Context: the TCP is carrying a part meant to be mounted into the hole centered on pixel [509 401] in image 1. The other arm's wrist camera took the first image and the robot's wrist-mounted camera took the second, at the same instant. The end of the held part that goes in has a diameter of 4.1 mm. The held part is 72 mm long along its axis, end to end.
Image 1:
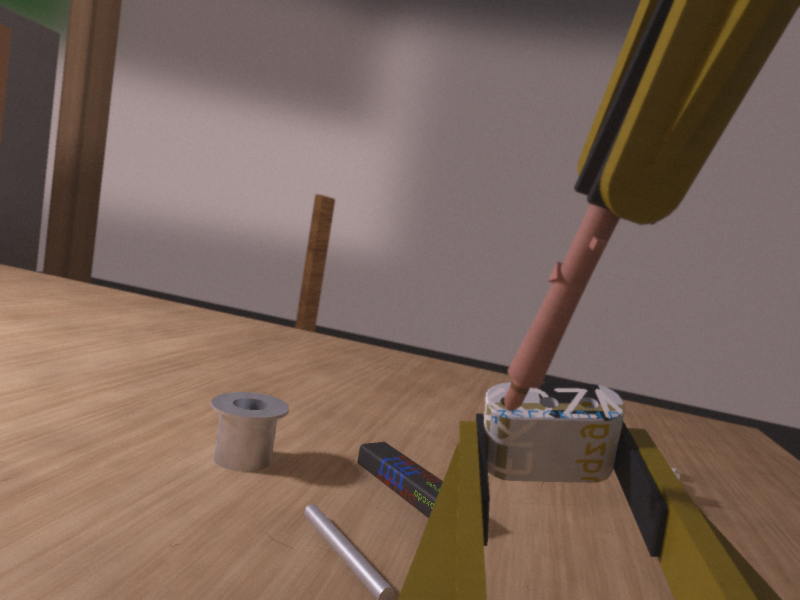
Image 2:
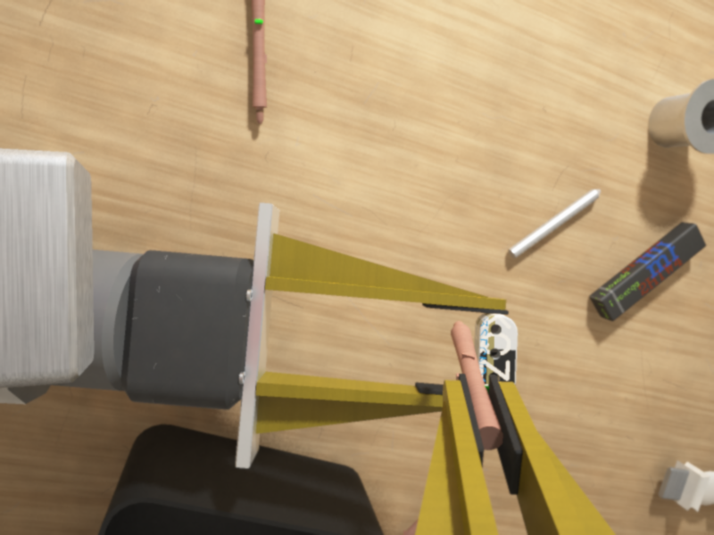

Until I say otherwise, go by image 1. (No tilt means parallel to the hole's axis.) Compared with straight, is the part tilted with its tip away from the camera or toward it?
It's tilted with its tip toward the camera.

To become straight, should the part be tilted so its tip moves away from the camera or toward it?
It should be tilted so its tip moves away from the camera.

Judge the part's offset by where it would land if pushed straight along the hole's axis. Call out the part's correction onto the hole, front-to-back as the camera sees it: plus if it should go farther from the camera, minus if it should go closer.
+16.5 mm

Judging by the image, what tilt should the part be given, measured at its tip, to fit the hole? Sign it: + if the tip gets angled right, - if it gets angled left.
18°
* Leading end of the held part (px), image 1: (509, 408)
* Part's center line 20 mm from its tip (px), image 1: (546, 332)
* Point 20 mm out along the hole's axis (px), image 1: (515, 334)
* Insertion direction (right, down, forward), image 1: [0.02, 0.89, 0.46]
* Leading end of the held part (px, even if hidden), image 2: (458, 323)
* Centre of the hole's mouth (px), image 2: (495, 329)
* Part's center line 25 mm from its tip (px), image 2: (466, 353)
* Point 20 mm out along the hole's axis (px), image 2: (503, 335)
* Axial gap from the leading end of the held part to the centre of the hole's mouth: 10.5 mm
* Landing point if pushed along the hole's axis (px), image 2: (456, 321)
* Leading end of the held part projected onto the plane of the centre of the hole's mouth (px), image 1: (506, 445)

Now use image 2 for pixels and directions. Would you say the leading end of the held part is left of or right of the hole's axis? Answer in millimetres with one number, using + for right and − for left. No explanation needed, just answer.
-16.1

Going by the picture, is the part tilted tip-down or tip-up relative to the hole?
tip-up

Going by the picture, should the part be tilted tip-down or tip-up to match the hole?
tip-down
